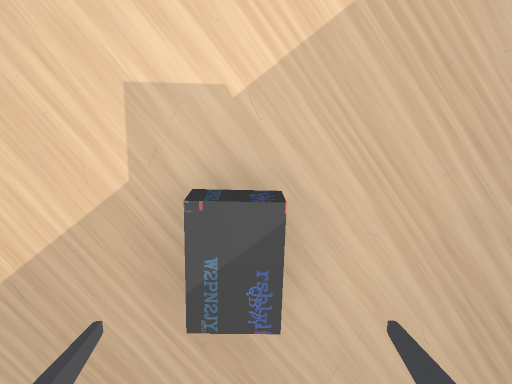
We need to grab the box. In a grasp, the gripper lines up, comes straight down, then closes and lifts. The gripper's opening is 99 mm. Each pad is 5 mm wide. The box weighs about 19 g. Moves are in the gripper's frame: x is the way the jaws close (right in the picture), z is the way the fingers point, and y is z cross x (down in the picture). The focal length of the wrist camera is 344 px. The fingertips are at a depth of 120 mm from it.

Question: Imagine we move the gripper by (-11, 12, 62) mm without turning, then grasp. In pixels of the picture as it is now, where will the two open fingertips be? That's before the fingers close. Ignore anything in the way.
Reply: (132, 276) and (319, 276)

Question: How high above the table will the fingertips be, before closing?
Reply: 6 mm

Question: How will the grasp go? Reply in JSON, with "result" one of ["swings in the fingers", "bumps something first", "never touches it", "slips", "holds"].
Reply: {"result": "holds"}

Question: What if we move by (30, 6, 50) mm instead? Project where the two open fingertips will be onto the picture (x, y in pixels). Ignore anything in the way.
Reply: (206, 275) and (405, 275)
